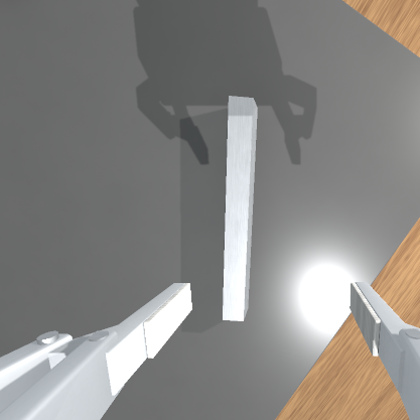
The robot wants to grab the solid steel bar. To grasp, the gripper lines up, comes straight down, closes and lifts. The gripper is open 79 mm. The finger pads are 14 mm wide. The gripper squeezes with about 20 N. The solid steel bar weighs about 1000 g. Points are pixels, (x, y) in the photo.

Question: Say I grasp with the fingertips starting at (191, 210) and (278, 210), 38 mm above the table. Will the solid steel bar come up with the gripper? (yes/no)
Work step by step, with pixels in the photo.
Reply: Way in: clear.
Between the pads: nothing. They close 10 mm short of it.
Answer: no
